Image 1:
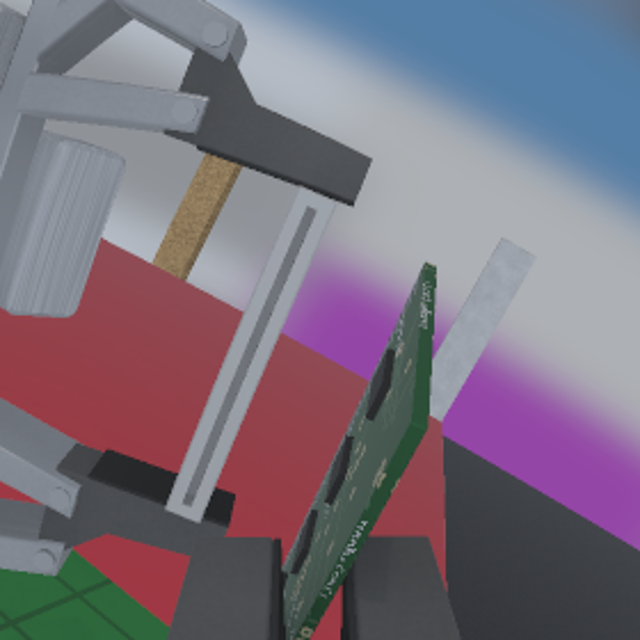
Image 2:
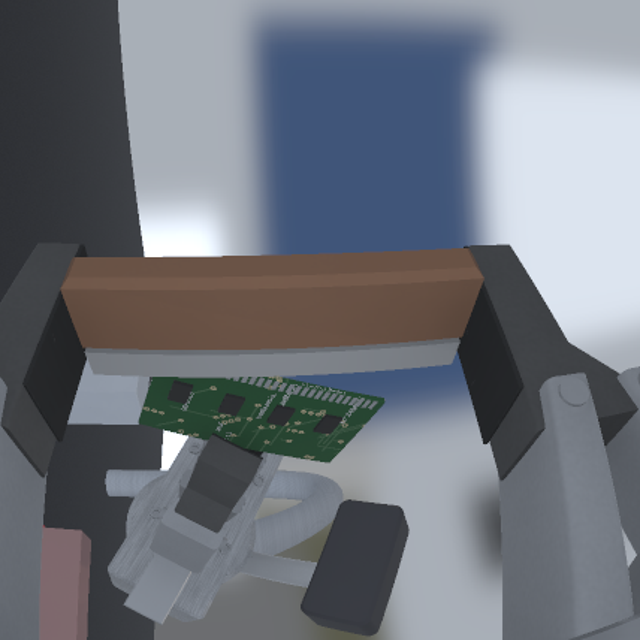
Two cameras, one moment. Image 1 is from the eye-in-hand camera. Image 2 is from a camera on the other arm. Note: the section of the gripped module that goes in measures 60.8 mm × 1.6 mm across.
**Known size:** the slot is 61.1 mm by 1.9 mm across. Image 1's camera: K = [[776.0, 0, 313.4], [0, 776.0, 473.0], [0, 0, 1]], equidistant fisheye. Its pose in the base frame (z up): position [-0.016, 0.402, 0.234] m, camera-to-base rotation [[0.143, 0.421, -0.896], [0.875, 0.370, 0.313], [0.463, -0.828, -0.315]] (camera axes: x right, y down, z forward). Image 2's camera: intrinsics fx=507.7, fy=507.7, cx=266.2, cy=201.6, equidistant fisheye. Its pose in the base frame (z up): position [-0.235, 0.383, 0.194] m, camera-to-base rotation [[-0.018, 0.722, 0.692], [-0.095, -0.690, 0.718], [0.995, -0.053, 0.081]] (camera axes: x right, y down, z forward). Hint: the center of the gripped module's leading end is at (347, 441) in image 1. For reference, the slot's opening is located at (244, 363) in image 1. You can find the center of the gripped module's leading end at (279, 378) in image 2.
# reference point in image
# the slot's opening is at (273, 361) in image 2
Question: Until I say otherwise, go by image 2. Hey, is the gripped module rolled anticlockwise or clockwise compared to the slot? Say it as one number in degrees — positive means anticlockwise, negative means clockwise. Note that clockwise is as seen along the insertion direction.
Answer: 3
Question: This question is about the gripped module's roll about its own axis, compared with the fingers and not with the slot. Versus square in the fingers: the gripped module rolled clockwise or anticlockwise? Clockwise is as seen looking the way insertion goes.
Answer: clockwise
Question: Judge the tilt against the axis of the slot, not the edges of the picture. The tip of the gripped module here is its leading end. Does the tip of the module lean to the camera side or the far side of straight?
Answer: It leans to the far side, by 3°.
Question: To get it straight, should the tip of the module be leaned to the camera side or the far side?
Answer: Lean it 3° to the camera side.
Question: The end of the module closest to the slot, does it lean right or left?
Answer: It leans right.
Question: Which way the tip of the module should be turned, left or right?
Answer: It should be turned to the left.
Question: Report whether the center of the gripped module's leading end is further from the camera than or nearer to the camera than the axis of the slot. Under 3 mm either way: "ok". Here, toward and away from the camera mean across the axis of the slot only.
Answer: further
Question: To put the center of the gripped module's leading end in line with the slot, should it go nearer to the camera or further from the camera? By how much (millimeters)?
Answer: nearer, 17.8 mm
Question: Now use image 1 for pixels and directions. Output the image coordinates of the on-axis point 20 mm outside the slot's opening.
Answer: (234, 390)
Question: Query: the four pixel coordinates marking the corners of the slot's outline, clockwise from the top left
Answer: (305, 209), (315, 213), (192, 504), (183, 500)
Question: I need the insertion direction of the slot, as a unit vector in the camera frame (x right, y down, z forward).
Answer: [-0.01, -0.35, 0.94]
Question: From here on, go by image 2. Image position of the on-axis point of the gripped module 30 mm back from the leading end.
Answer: (243, 435)
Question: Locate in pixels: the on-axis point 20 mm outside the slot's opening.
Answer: (273, 416)
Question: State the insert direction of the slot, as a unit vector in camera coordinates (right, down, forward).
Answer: [-0.01, -0.82, -0.57]
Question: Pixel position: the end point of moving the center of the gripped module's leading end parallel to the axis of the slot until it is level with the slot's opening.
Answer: (281, 293)
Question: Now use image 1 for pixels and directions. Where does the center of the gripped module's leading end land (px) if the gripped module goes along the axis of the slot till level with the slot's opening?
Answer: (339, 389)
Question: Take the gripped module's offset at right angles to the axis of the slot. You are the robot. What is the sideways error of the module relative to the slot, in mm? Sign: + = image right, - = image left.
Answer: +17.2 mm
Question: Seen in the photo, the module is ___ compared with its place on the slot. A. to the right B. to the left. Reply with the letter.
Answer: A
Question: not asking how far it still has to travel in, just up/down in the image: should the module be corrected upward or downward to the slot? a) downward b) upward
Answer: b
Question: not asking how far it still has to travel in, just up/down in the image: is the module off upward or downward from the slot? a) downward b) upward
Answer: a
